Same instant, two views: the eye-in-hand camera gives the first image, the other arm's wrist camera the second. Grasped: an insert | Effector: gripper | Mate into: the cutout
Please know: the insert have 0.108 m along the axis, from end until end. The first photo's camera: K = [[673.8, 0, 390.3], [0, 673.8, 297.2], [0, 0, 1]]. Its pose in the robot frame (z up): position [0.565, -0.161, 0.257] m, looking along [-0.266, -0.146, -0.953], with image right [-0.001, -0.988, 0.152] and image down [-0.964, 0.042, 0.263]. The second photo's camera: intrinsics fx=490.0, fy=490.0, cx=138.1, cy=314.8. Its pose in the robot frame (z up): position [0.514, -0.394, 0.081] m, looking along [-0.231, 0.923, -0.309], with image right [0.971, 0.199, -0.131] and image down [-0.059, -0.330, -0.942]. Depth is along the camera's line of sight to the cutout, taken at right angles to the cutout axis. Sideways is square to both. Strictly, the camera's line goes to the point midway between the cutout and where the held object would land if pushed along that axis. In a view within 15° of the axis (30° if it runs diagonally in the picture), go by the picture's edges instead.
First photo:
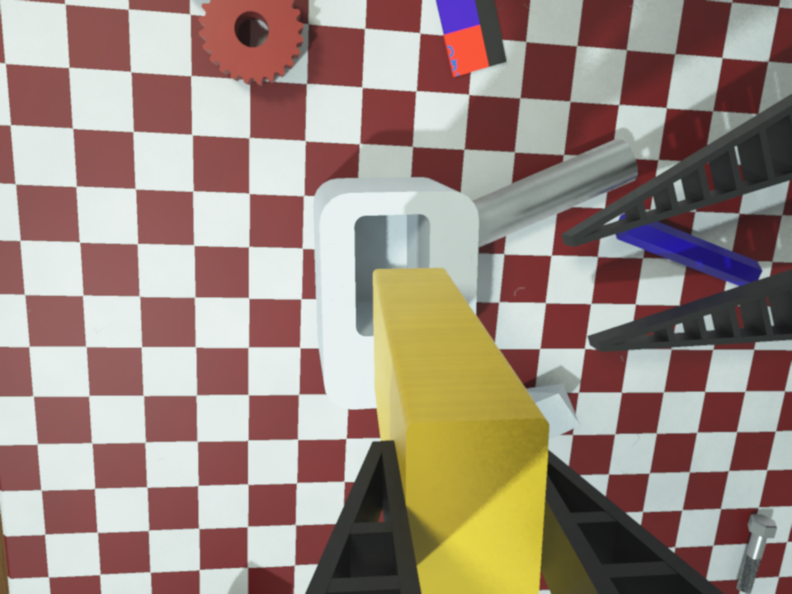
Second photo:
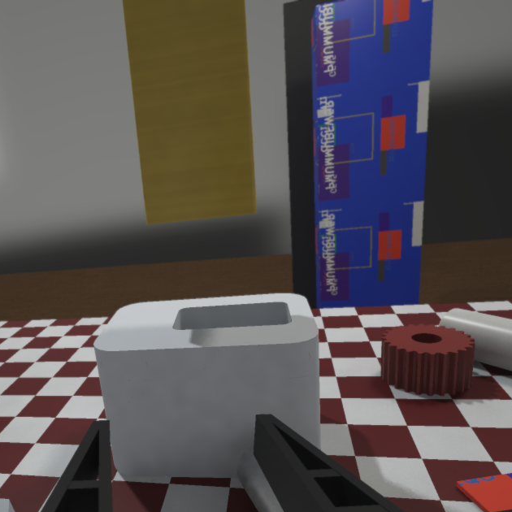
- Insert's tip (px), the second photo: (202, 217)
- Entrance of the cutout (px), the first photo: (392, 276)
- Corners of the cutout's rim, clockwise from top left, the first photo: (353, 215), (430, 213), (428, 333), (355, 337)
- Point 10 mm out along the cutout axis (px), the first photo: (396, 282)
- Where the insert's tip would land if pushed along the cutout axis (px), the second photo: (211, 315)
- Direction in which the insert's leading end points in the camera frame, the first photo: [-0.07, -0.27, 0.96]
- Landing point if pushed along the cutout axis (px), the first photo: (390, 297)

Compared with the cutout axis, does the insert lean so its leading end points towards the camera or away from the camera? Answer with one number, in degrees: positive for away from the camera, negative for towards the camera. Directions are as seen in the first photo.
2

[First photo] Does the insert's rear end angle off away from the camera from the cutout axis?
No
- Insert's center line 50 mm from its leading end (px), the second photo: (191, 80)
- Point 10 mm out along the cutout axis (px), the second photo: (229, 292)

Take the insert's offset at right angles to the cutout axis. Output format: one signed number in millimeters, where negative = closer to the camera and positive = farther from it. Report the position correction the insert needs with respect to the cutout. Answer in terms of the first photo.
-6.6

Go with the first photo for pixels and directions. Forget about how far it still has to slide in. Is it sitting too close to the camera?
No

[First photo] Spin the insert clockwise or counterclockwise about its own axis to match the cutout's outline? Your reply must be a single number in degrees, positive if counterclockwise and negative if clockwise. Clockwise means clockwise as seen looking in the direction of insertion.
0
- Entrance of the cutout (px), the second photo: (231, 315)
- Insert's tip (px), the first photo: (409, 331)
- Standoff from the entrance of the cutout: 4.12 cm
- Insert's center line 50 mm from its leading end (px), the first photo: (429, 394)

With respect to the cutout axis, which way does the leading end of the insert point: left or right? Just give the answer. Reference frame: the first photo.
Right

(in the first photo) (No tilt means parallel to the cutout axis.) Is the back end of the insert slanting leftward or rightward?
It slants leftward.
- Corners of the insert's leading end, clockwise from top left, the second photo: (145, 225), (156, 220), (255, 210), (257, 213)

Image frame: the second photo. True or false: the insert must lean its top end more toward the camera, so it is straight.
True

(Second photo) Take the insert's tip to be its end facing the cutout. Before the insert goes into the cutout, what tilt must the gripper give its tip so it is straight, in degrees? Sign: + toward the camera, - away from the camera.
-5°
